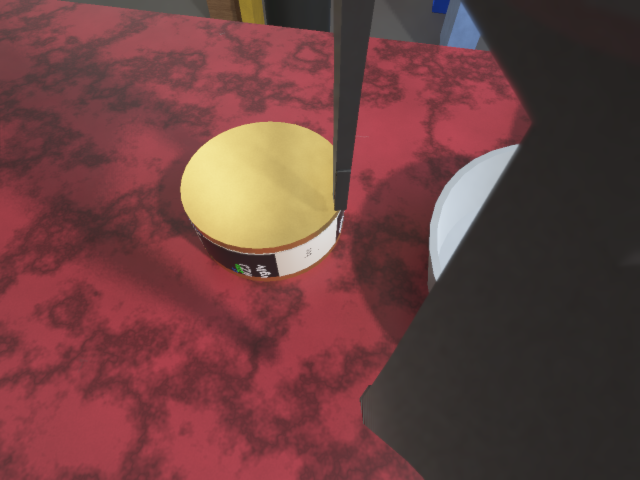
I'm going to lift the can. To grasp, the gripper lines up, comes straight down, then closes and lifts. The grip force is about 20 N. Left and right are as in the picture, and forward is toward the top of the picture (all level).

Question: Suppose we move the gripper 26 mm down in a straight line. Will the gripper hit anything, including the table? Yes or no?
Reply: Yes
